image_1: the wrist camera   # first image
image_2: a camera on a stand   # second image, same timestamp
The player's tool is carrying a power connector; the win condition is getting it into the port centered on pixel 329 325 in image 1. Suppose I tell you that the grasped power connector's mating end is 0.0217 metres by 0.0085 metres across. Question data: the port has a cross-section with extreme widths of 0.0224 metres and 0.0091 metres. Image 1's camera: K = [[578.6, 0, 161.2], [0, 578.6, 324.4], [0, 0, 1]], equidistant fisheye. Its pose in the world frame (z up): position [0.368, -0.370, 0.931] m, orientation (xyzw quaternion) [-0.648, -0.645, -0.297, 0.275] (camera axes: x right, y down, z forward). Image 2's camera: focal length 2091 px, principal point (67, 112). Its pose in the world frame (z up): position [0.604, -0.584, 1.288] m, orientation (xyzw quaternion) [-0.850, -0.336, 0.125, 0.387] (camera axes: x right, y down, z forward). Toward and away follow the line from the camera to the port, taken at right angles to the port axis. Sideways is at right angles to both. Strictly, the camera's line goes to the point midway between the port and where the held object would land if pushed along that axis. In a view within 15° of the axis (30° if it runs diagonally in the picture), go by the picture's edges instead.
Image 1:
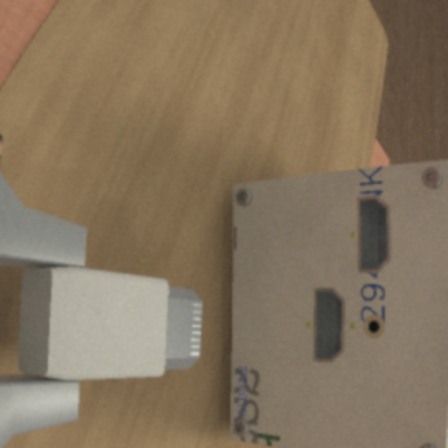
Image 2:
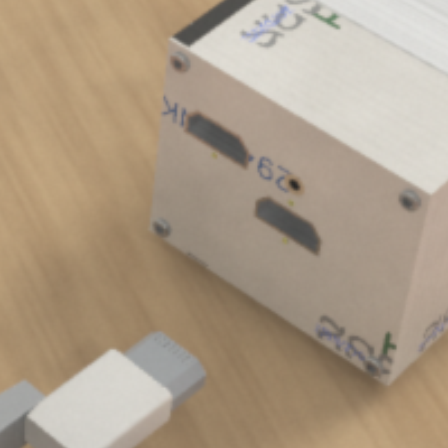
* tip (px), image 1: (189, 329)
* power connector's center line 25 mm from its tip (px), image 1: (124, 325)
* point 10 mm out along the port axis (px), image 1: (315, 325)
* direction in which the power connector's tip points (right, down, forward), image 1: [0.67, 0.04, 0.74]
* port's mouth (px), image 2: (288, 223)
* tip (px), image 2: (178, 355)
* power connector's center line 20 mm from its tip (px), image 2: (131, 391)
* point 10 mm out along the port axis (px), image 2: (267, 240)
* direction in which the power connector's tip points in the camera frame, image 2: [0.71, -0.45, 0.55]
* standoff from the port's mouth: 50 mm
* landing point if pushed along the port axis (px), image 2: (283, 266)
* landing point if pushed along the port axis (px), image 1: (281, 325)
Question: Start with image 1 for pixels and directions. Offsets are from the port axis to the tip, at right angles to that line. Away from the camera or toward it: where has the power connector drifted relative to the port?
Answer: Away from it
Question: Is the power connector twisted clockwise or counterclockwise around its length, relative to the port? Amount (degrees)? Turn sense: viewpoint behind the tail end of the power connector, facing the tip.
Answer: 0°
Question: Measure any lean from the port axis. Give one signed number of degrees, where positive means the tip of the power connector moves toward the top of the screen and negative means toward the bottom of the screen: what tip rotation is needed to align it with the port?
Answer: 3
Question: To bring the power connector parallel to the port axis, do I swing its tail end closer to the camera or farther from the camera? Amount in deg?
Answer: 0°
